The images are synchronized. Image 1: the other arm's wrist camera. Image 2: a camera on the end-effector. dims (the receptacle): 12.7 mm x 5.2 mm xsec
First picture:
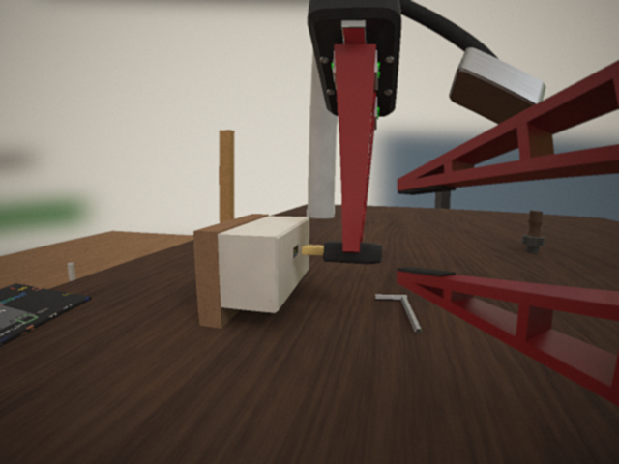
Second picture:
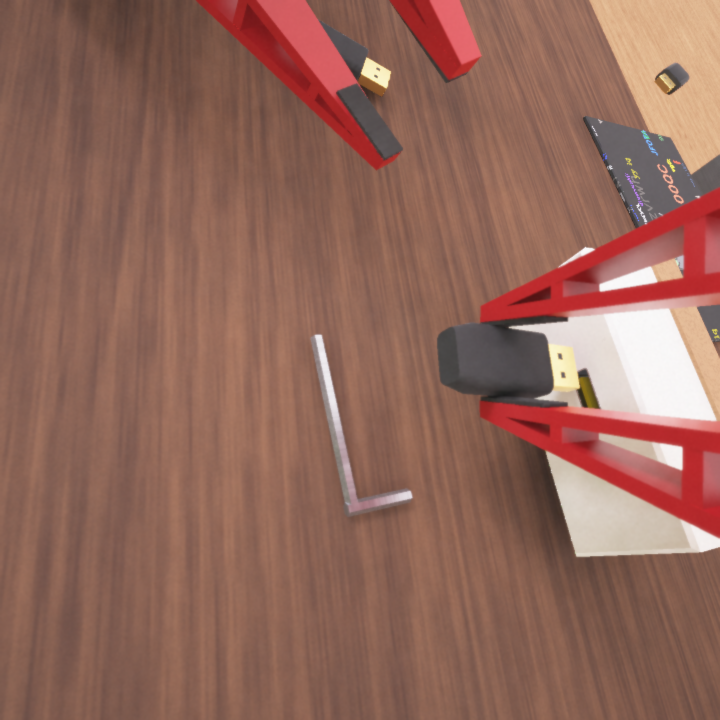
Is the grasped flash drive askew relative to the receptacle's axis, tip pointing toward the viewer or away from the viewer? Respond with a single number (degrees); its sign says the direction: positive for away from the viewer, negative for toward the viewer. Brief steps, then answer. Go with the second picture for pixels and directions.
Tip at (570, 369)
30 mm back along its center line: (484, 360)
If it were straight, that would be at (486, 369)
The difference has a component of 2.0 px away from the viewer
At about 2.65 px/mm, that's 2.0 / 2.65 = 0.8 mm
Its rear end leans asin(0.8 / 30) = 2° that way, so its tip points toward the viewer
So: -2
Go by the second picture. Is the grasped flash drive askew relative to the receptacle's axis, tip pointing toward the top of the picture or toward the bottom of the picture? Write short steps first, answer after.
Tip at (570, 369)
30 mm back along its center line: (484, 360)
If it were straight, that would be at (486, 369)
The difference has a component of 9.9 px toward the top of the picture
At about 3.94 px/mm, that's 9.9 / 3.94 = 2.5 mm
Its rear end leans asin(2.5 / 30) = 5° that way, so its tip points toward the bottom of the picture
So: down
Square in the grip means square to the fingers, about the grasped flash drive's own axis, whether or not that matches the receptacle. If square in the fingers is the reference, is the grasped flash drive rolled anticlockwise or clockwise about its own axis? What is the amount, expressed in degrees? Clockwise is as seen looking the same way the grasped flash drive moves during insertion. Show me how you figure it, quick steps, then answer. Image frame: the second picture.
Across its tip, its midline runs from (566, 349) to (573, 390)
Square in the fingers, that would run from (571, 348) to (568, 390)
So it's rolled about 16° anticlockwise
So: anticlockwise, 16°
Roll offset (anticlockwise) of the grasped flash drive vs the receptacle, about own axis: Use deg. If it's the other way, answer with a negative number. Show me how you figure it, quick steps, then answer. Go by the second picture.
Across its tip, its midline runs from (566, 349) to (573, 390)
Matched to the receptacle, that would run from (565, 349) to (575, 389)
So it's rolled about 6° clockwise
So: -6
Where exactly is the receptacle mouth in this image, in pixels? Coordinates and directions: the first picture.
(295, 251)
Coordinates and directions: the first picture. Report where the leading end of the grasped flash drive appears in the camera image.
(304, 249)
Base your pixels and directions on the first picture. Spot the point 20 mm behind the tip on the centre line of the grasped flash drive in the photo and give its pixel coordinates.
(341, 251)
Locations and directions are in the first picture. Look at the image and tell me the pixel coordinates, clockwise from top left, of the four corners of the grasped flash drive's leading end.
(301, 246), (308, 244), (307, 252), (301, 254)
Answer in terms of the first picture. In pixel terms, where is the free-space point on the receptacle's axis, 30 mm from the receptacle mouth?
(349, 253)
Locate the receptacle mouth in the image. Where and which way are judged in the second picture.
(586, 392)
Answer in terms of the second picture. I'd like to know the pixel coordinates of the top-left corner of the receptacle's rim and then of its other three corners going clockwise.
(572, 374), (586, 368), (600, 411), (585, 416)
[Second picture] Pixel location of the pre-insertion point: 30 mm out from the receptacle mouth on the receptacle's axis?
(505, 395)
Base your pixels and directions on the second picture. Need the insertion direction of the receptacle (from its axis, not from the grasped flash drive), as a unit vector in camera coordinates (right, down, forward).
[0.90, 0.00, 0.43]
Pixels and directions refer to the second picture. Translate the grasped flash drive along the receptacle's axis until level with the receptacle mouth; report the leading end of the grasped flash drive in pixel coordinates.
(586, 369)
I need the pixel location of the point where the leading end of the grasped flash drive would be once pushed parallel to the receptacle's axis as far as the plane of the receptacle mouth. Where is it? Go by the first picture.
(293, 248)
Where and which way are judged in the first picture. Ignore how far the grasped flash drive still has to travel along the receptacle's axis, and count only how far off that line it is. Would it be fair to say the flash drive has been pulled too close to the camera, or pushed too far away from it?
pulled
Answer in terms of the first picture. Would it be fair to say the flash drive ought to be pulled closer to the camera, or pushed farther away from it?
pushed
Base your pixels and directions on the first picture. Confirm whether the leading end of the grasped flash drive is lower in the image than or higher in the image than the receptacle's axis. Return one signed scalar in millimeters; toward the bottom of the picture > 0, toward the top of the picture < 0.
-1.2
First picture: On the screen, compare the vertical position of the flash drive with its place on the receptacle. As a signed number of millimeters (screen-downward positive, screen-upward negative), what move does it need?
+1.2 mm
